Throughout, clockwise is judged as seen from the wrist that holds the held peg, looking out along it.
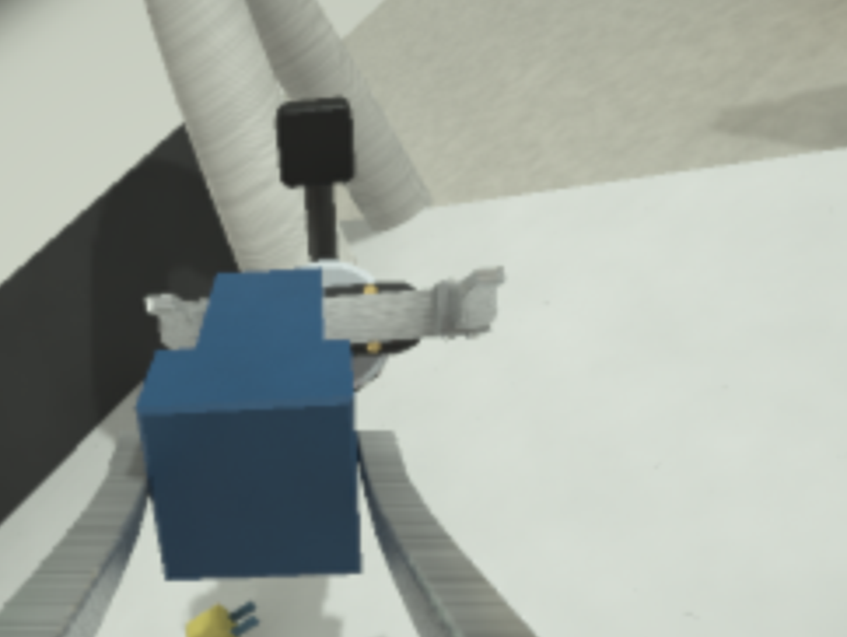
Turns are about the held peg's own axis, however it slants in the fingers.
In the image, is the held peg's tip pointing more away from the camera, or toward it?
away
